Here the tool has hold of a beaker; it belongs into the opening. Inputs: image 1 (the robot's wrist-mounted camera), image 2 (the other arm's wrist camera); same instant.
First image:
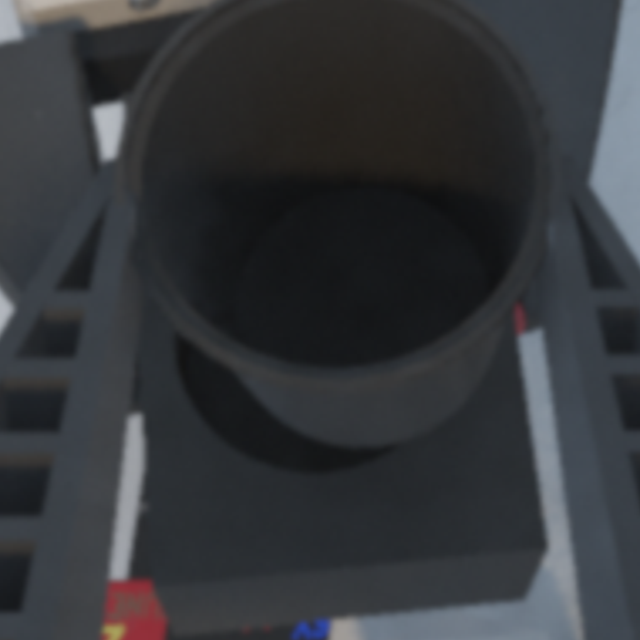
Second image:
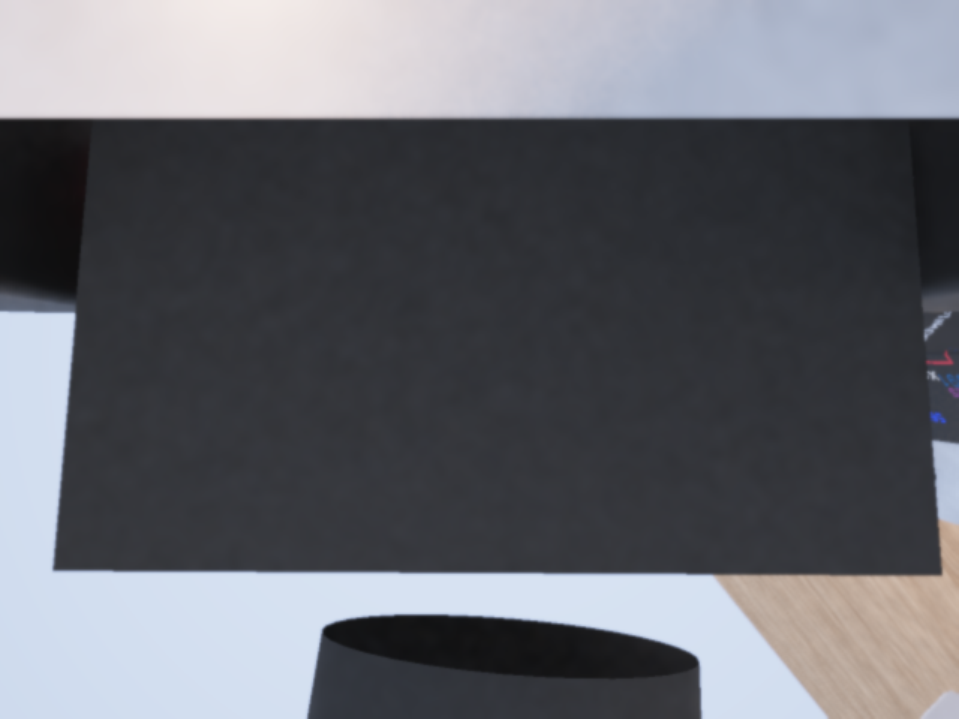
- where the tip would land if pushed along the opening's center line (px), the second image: (509, 555)
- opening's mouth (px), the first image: (314, 331)
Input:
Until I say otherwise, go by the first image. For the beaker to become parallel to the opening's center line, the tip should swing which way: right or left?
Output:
left
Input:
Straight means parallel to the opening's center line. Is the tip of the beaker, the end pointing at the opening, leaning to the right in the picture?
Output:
Yes
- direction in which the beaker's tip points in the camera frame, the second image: [0.07, -0.99, 0.15]
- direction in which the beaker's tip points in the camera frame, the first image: [0.08, 0.39, 0.92]
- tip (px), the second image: (509, 640)
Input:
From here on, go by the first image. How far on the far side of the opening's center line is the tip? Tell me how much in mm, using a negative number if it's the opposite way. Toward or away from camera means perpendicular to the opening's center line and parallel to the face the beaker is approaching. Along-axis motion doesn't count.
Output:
0
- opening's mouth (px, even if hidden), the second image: (442, 554)
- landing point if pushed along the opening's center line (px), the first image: (362, 329)
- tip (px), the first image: (363, 311)
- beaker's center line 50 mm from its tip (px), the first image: (340, 190)
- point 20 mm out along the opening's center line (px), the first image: (312, 284)
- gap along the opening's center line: 8 mm
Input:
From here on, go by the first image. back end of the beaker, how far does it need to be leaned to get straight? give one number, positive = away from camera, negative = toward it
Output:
+2°
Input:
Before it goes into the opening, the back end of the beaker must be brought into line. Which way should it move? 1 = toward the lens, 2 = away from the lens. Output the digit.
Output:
2
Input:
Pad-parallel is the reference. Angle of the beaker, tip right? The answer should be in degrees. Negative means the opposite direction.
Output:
3
